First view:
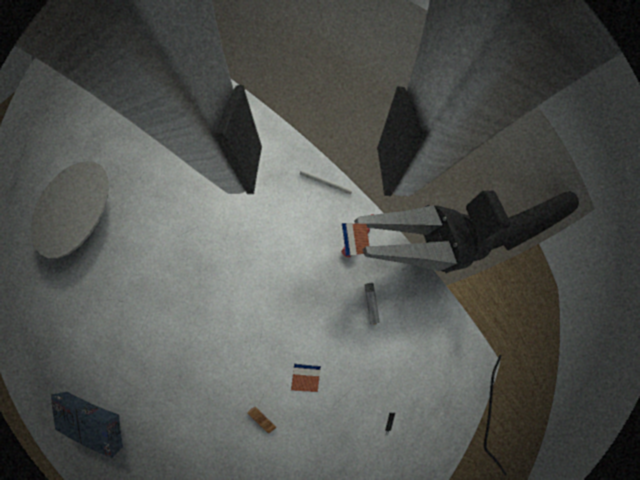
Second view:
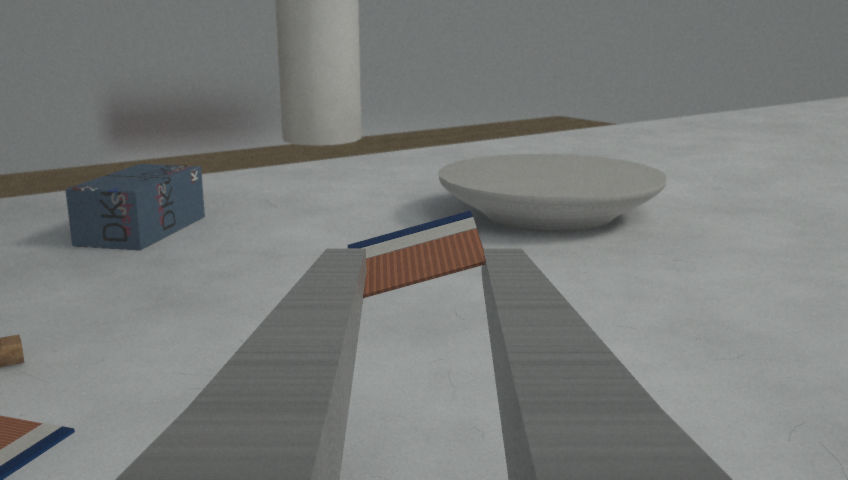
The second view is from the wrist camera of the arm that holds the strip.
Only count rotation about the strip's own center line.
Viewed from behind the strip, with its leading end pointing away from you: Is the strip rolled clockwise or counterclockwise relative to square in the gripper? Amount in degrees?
counterclockwise, 15°

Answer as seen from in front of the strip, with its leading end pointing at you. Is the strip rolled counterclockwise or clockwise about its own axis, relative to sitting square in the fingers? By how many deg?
clockwise, 15°

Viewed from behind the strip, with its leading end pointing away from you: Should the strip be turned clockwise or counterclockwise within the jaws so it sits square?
clockwise

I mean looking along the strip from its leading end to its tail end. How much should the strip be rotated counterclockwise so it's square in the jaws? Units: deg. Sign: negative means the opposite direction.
+15
